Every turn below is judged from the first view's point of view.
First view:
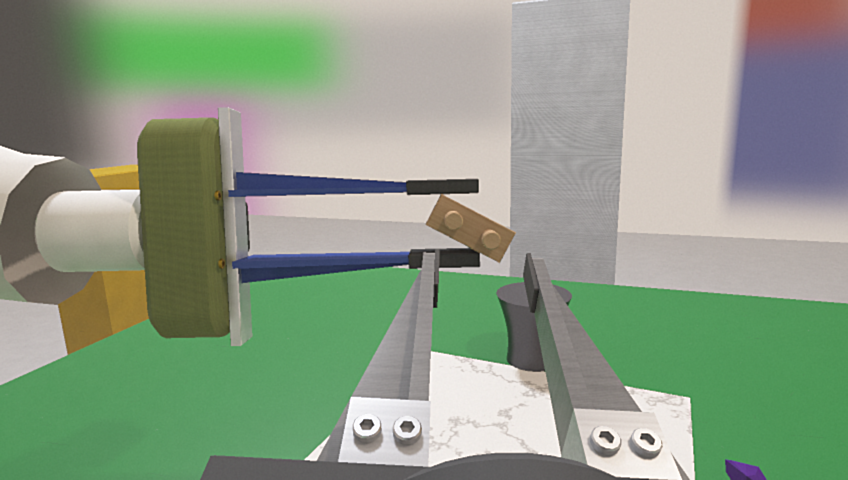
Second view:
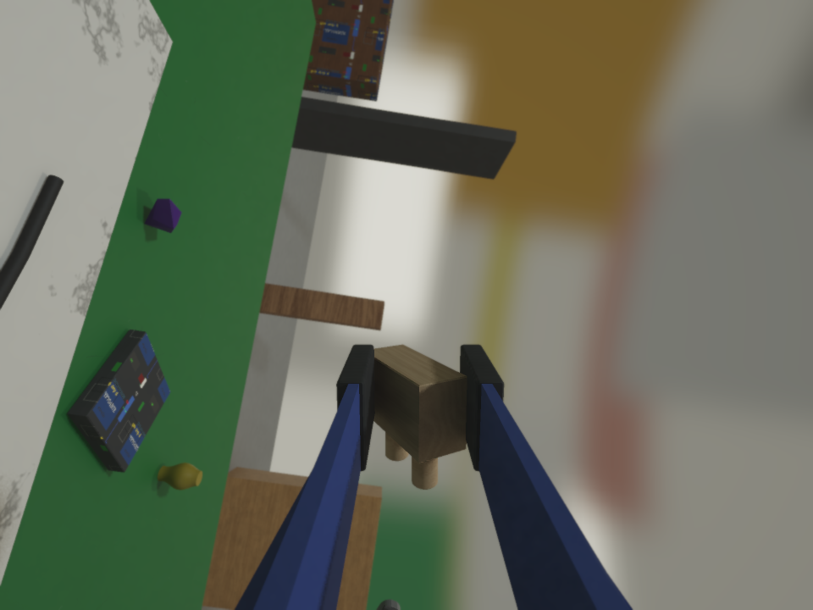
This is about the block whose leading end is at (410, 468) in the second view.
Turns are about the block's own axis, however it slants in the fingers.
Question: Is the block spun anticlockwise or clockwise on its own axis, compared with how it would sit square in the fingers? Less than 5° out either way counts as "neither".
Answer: Clockwise
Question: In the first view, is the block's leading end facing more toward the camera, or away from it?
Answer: Toward
